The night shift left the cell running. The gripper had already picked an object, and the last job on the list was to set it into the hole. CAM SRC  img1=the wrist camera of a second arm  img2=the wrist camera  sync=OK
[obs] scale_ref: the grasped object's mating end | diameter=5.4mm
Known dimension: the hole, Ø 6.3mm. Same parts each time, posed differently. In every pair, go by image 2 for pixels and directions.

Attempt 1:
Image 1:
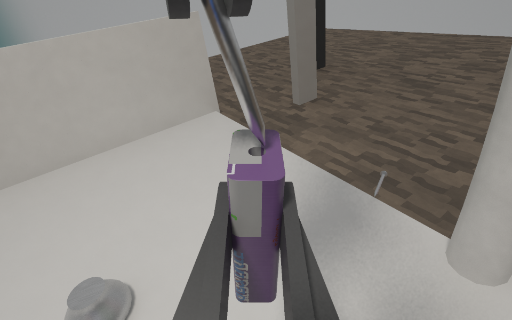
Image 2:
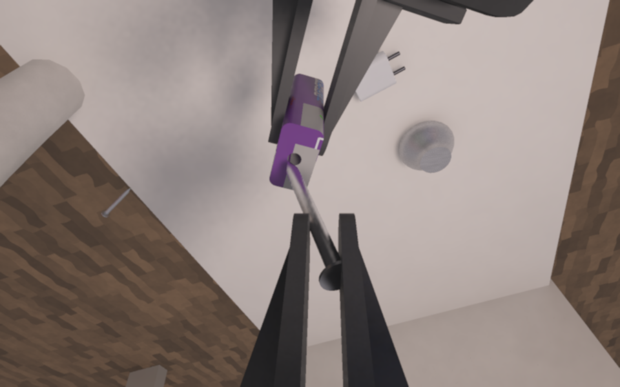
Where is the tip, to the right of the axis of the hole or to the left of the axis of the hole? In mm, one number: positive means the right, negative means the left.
-2.5
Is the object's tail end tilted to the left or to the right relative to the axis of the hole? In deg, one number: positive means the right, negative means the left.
18
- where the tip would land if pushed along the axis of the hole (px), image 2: (288, 159)
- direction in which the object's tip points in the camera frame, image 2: [-0.27, -0.58, 0.77]
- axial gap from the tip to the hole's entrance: 2.1 mm

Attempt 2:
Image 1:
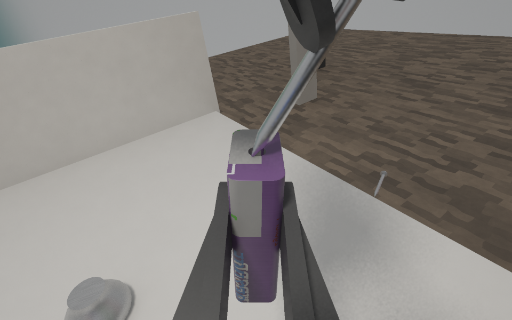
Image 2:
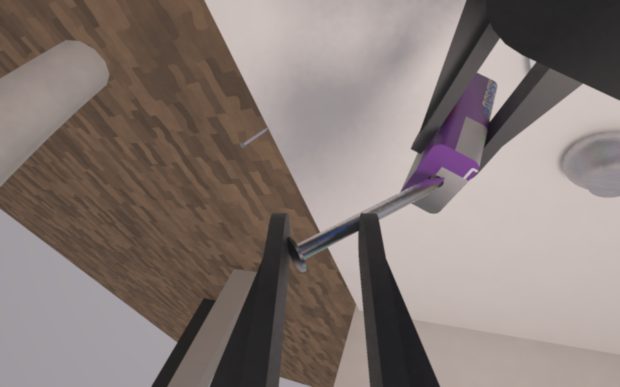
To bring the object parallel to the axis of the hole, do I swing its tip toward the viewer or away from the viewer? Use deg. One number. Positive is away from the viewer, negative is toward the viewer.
2
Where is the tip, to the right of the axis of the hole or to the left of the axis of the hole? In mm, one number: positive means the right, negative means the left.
2.6
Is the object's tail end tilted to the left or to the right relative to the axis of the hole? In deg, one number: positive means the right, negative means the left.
-33
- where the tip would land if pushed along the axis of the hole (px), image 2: (444, 177)
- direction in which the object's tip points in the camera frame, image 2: [0.86, -0.39, 0.34]
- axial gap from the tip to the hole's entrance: 0.4 mm

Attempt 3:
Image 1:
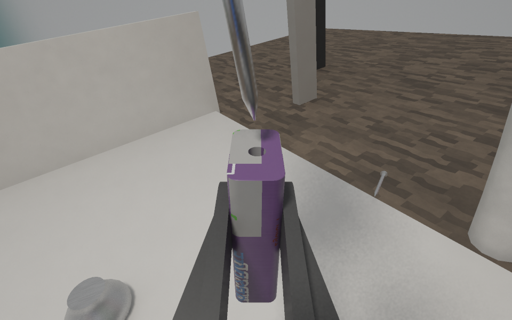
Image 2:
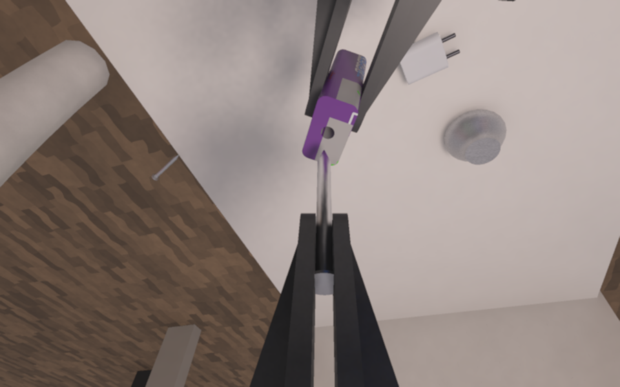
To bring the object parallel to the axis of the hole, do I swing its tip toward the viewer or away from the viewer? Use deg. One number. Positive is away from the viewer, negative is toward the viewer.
2
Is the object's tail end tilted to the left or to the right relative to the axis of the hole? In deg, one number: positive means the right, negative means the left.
10
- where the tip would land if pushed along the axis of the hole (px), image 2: (327, 138)
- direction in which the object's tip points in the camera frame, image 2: [0.03, -0.69, 0.73]
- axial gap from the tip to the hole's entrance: 10.7 mm

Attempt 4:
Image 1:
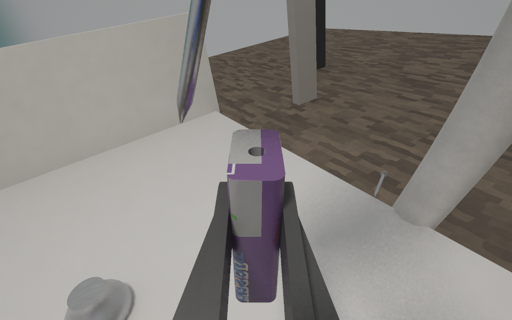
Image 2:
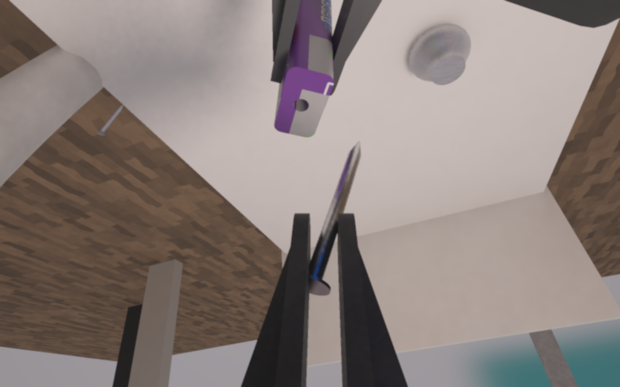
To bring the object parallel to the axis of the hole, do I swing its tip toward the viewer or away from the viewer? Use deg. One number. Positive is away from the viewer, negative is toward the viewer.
-1
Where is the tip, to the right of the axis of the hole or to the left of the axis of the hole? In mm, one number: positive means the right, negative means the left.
23.4
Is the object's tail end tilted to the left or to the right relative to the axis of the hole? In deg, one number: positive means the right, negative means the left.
-16
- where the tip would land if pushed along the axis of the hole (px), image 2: (358, 127)
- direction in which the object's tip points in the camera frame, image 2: [0.31, -0.76, 0.58]
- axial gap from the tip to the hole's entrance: 8.7 mm

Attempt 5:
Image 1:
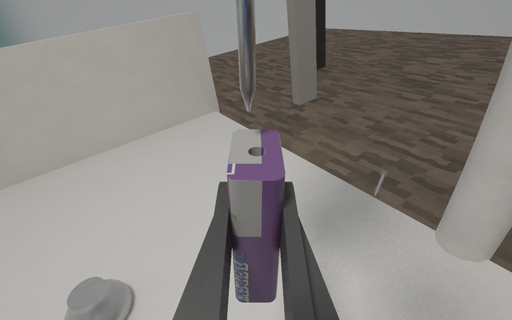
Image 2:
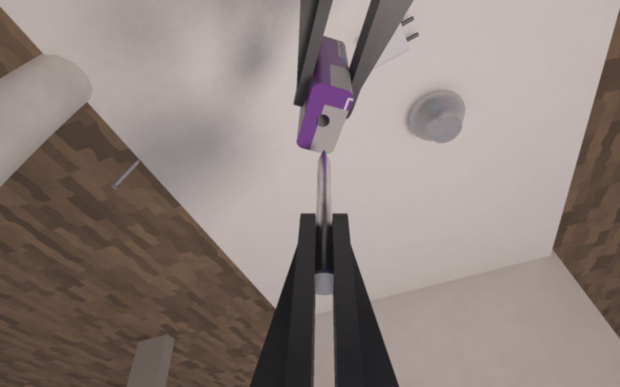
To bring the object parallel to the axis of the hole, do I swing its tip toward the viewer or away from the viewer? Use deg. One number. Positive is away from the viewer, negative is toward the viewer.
3
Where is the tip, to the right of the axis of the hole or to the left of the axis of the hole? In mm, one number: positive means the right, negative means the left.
0.6
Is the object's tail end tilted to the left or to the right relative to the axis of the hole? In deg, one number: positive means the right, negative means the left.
0
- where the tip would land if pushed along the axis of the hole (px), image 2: (324, 136)
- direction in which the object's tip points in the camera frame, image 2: [0.03, -0.69, 0.73]
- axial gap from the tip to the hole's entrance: 11.7 mm
